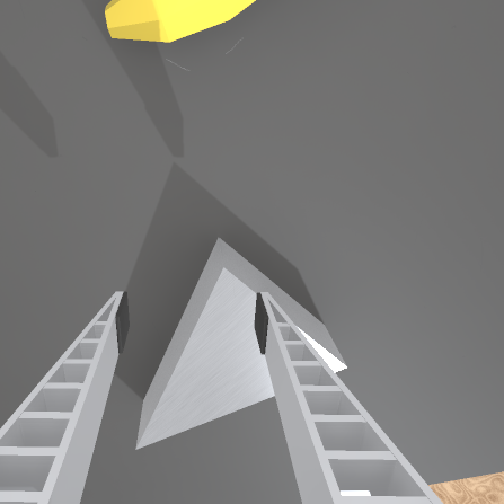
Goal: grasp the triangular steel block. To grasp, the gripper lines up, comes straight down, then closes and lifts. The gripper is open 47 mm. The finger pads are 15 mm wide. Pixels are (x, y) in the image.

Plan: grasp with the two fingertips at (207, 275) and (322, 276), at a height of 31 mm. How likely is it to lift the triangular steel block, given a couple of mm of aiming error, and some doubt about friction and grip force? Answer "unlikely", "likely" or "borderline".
unlikely
